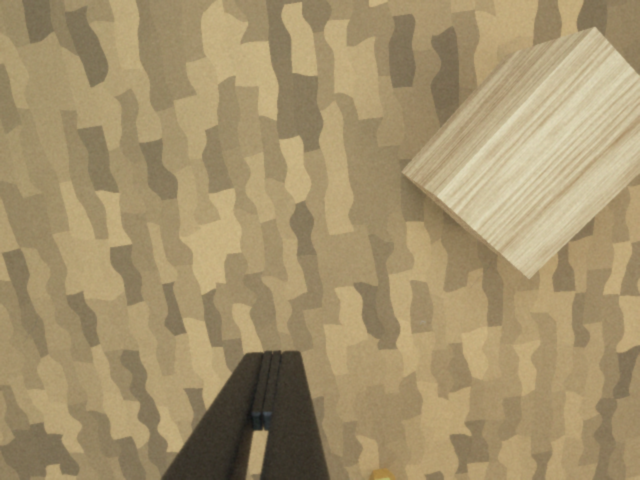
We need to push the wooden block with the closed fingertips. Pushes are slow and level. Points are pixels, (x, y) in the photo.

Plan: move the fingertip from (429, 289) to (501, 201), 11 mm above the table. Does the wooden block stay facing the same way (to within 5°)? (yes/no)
no
